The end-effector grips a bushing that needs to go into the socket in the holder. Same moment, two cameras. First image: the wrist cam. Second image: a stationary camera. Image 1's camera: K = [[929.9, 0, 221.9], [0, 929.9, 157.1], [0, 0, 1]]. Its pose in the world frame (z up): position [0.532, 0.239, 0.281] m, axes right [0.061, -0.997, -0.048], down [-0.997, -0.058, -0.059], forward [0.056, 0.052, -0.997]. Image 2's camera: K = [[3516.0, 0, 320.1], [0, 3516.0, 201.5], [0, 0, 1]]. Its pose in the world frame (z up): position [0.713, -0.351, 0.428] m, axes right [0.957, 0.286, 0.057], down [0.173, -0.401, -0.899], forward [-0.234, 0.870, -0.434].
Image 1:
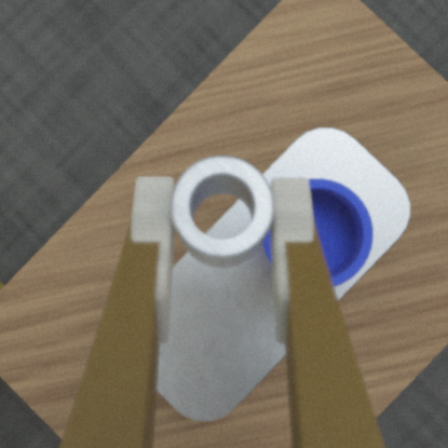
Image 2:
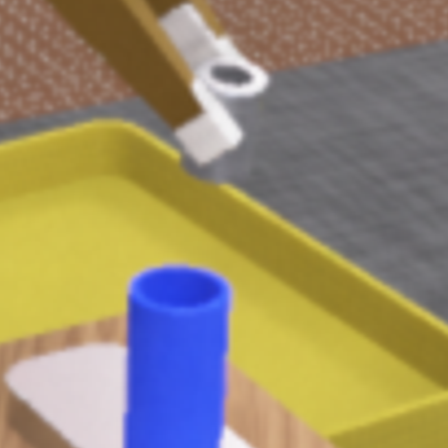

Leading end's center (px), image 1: (222, 223)
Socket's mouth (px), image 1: (317, 233)
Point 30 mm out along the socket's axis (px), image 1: (328, 238)
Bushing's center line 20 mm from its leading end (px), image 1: (222, 206)
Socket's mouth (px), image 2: (179, 288)
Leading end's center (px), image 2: (215, 165)
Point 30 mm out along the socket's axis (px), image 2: (185, 148)
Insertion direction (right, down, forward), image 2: [-0.06, 0.90, 0.43]
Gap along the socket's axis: 19.7 mm
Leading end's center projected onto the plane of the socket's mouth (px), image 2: (210, 254)
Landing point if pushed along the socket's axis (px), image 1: (227, 221)
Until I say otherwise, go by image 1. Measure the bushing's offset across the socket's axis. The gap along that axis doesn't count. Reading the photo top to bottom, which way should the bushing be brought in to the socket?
Toward the bottom
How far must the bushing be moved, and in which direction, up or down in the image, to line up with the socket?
2.1 mm down
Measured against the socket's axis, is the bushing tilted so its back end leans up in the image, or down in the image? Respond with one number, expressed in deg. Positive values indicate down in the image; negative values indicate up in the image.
-7
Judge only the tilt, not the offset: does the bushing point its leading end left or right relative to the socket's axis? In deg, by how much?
Left, 3°
